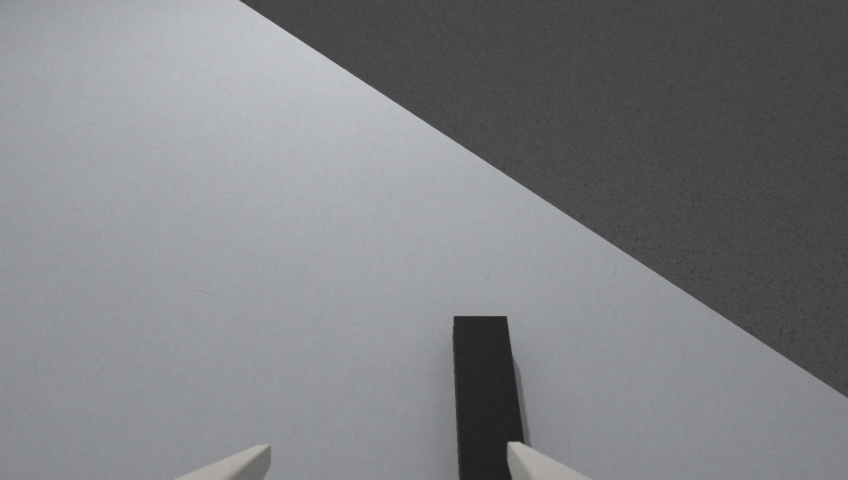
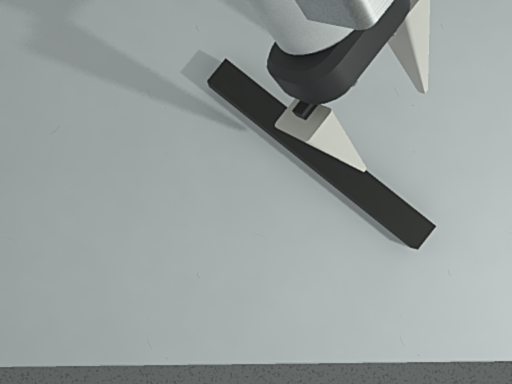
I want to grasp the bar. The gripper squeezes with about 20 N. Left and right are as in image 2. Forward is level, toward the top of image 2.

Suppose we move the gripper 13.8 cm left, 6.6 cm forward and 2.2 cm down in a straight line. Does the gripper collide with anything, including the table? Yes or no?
No
